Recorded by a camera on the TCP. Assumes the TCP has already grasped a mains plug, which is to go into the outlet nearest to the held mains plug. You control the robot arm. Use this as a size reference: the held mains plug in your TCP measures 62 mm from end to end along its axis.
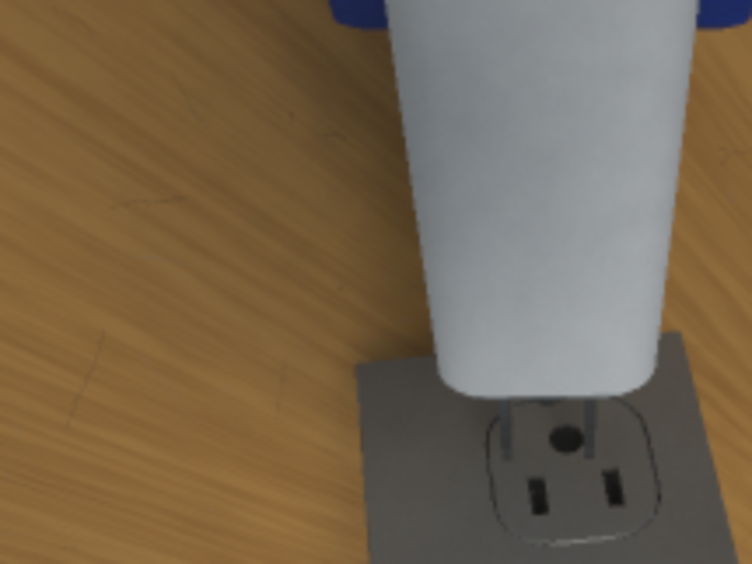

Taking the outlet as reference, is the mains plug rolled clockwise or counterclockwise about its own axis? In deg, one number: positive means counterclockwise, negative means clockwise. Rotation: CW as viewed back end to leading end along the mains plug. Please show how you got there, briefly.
Across its leading end, its midline runs from (503, 424) to (592, 423)
Matched to the outlet, that would run from (503, 428) to (591, 419)
So it's rolled about 8° clockwise
Final answer: -8

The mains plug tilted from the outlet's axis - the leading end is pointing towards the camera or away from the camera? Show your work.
Leading end at (547, 423)
50 mm back along its center line: (543, 39)
If it were straight, that would be at (551, 73)
The difference has a component of 38.6 px away from the camera
At about 6.17 px/mm, that's 38.6 / 6.17 = 6.3 mm
Its back end leans asin(6.3 / 50) = 7° that way, so its leading end points towards the camera
Final answer: Towards

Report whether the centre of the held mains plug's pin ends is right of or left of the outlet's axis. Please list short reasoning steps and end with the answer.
Leading end at (547, 423), outlet at (571, 466)
Gap along the axis ≈ 9.0 mm
Pushed straight in, it lands at (547, 462)
Its miss has a component of 24.2 px left
Scale that way ≈ 5.9 px/mm
Offset = 24.2 / 5.9 = 4.1 mm
Final answer: Left

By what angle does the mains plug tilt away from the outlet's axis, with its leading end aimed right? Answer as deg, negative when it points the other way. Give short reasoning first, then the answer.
Leading end at (547, 423)
50 mm back along its center line: (543, 39)
If it were straight, that would be at (551, 73)
The difference has a component of 9.7 px left
At about 9.54 px/mm, that's 9.7 / 9.54 = 1.0 mm
Its back end leans asin(1.0 / 50) = 1° that way, so its leading end points right
Final answer: 1
